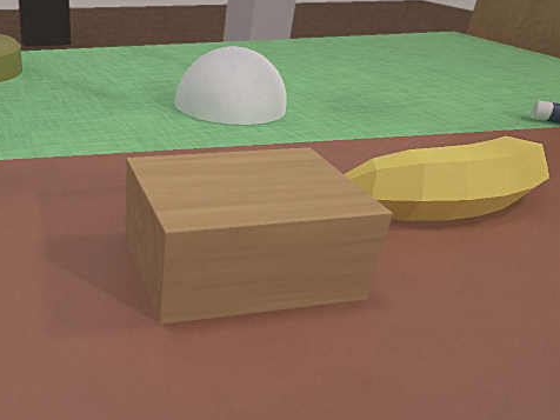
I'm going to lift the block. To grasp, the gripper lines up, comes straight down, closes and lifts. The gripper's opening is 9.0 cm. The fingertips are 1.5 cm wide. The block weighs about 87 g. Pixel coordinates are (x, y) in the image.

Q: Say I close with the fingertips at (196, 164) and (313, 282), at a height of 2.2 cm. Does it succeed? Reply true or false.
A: true
